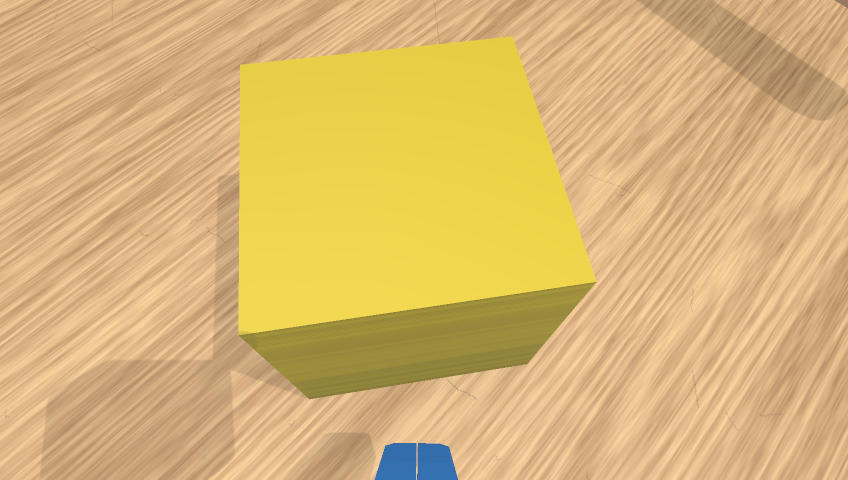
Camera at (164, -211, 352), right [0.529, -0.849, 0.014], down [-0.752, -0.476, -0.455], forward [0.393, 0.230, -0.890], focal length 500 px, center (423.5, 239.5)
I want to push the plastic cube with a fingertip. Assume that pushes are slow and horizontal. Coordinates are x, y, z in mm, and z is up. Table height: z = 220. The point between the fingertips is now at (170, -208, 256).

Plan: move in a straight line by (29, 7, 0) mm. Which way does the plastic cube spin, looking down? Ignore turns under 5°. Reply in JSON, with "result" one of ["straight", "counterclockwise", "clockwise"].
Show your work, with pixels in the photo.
The push goes from (417, 455) to (463, 301).
In the photo, it goes mostly up.
The center of mass is at (402, 233). Projected to the push's height, it's at (401, 217).
The push's line passes right of the center of mass.
Pushing up, right of the center of mass, turns it counterclockwise.
Answer: {"result": "counterclockwise"}

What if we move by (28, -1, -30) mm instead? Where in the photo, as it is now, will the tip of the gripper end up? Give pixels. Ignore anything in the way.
(479, 364)

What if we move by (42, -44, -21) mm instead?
(683, 403)

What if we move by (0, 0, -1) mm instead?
(417, 455)

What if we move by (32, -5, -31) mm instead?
(501, 360)

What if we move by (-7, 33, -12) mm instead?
(264, 396)
